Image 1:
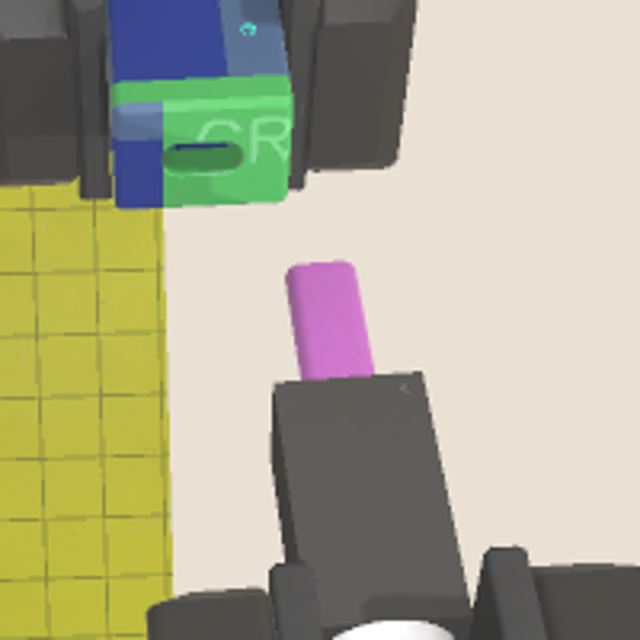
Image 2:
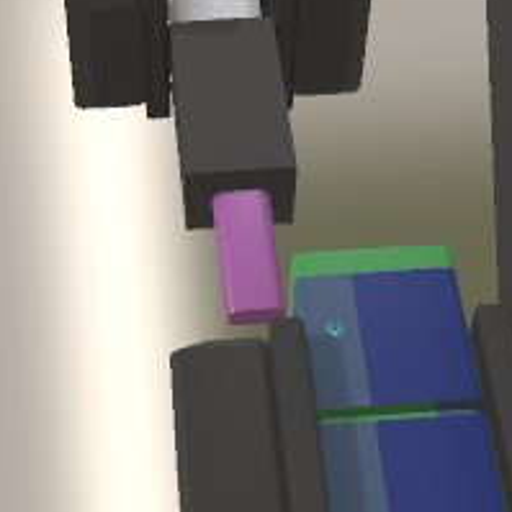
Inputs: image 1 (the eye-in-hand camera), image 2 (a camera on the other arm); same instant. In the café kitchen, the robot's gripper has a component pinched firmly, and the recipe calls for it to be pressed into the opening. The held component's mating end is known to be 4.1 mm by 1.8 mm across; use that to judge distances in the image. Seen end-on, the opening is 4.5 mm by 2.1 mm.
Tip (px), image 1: [319, 273]
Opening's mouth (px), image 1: [202, 159]
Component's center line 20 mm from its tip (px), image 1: [367, 550]
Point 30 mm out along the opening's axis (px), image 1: [249, 595]
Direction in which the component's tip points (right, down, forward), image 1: [-0.07, -0.83, 0.56]
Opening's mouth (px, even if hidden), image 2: [366, 282]
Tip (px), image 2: [256, 317]
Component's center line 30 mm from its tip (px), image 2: [216, 20]
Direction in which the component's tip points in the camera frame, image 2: [0.08, 0.81, -0.58]
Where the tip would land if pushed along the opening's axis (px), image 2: [259, 348]
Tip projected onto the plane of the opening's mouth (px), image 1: [315, 241]
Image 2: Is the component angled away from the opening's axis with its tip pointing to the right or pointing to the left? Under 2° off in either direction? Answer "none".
none
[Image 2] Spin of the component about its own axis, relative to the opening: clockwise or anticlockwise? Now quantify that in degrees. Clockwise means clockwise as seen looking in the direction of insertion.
Anticlockwise, 1.1°
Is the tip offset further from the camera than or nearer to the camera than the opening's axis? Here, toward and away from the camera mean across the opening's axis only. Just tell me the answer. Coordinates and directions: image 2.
Further
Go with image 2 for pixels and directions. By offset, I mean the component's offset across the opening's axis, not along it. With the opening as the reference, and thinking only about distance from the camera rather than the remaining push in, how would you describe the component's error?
Further from the camera than the target
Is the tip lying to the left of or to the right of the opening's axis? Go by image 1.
Right
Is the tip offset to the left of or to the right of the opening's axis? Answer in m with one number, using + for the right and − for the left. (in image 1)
0.0057
